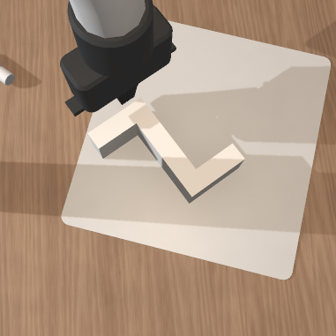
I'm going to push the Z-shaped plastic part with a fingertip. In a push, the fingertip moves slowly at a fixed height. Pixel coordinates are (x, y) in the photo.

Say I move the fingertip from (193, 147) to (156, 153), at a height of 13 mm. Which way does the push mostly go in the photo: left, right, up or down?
left

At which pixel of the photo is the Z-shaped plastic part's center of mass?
(165, 151)

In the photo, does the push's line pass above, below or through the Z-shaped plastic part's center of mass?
Through it

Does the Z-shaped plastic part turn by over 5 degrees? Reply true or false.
false
